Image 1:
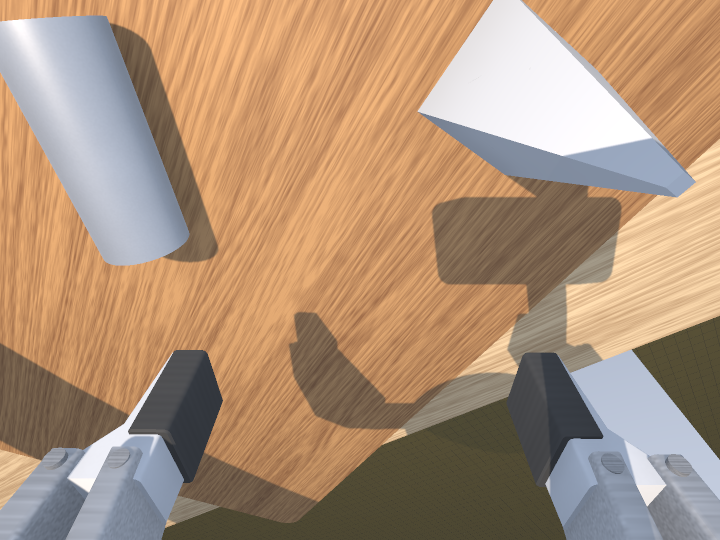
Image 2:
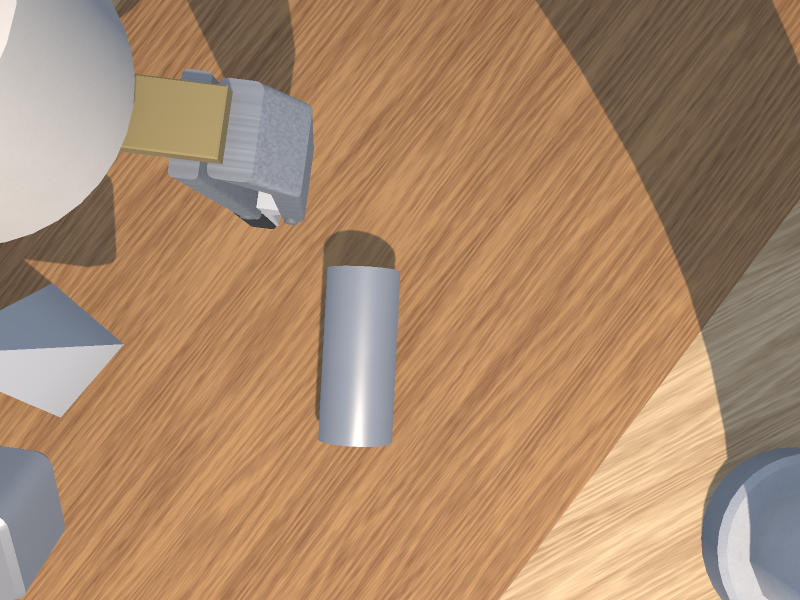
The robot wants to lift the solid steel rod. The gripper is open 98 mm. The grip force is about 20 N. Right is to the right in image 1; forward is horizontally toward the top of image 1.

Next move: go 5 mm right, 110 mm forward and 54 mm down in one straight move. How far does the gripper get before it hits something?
About 52 mm
